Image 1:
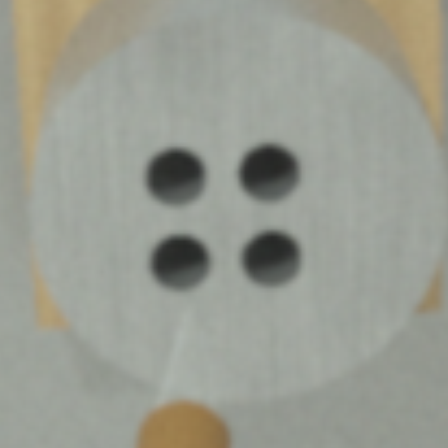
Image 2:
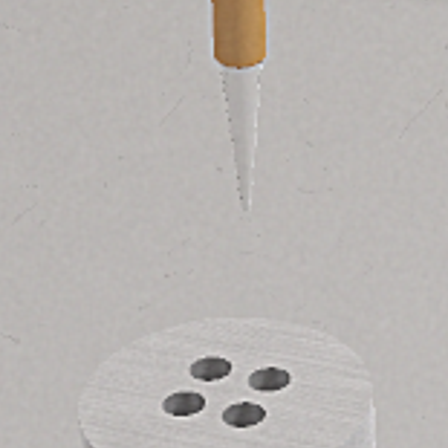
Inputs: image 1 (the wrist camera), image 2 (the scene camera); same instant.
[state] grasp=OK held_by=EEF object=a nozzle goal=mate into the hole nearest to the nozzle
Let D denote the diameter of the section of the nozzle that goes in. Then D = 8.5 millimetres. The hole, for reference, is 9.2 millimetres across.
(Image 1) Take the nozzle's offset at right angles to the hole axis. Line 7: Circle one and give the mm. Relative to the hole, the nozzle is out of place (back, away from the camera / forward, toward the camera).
Back, away from the camera, 2 mm

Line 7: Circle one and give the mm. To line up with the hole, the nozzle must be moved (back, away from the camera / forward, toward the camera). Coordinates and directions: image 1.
Forward, toward the camera, 2 mm

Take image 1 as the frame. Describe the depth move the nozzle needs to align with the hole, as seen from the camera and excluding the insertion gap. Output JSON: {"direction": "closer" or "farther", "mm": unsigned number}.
{"direction": "closer", "mm": 2}

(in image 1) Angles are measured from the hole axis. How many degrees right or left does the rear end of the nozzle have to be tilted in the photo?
2° right.

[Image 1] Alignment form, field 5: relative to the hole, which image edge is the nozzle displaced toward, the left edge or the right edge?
Right edge

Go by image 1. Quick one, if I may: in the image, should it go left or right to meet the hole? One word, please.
left

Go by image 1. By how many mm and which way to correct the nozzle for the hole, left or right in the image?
2 mm left
